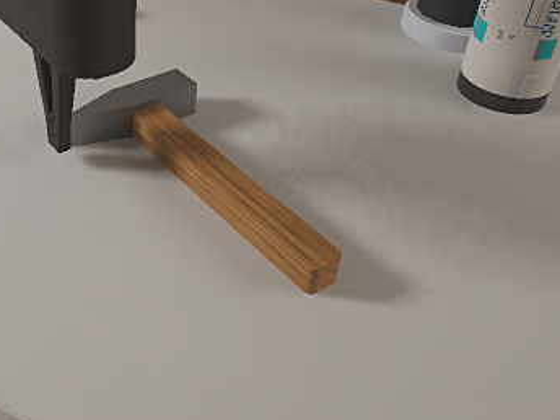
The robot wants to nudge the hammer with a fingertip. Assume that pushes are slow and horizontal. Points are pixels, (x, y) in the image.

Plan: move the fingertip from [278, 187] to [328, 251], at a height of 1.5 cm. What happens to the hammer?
It slides along with almost no turn.
